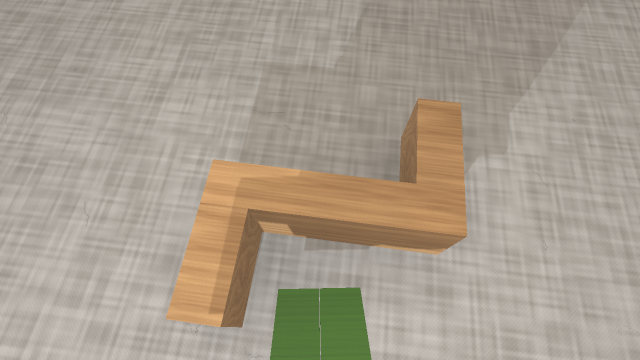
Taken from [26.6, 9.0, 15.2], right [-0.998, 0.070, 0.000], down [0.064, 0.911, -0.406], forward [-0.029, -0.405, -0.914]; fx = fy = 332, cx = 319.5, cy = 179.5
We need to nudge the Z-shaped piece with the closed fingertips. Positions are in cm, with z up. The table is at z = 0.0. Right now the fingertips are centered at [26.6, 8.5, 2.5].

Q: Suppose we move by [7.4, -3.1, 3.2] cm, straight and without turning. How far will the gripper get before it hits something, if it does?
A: About 2.1 cm
